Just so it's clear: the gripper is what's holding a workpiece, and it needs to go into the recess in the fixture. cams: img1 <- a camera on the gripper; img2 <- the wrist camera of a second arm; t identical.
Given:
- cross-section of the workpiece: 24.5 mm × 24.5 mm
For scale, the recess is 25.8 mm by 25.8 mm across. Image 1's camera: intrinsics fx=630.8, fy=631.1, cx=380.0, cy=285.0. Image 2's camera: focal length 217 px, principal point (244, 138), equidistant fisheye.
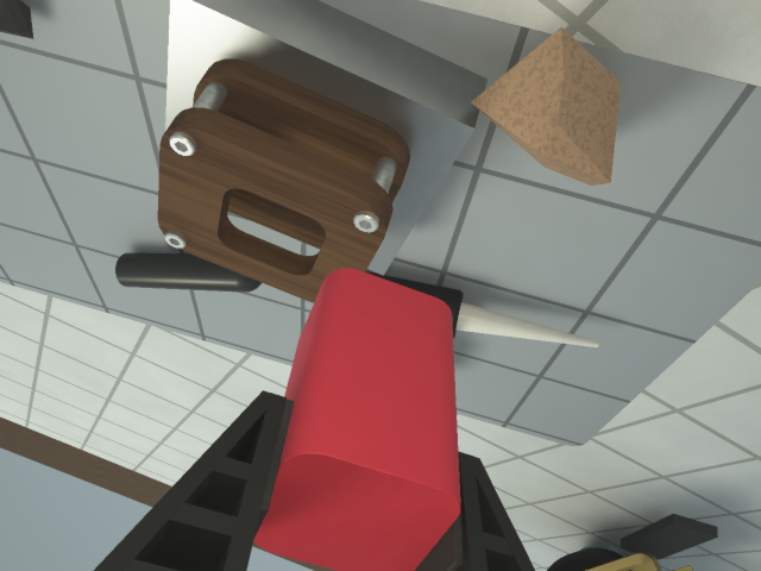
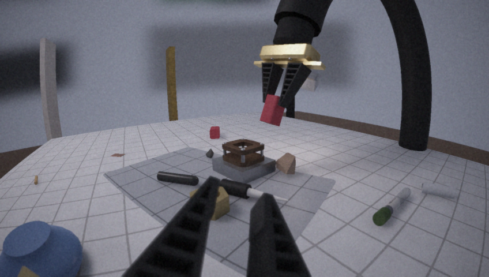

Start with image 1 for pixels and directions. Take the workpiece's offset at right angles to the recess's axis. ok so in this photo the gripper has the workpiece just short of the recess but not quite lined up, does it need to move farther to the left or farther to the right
farther to the left
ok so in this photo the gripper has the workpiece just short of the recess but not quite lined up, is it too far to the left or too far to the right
too far to the right
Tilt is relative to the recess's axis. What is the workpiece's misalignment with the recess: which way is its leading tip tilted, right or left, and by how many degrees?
Left, 4.4 degrees
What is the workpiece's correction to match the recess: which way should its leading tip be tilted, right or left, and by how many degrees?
Right, 4.4 degrees
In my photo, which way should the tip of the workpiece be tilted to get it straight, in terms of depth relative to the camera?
Toward the camera
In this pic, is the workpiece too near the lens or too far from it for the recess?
Too near
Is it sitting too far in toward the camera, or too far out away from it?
Too far in toward the camera
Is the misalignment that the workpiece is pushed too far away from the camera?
No
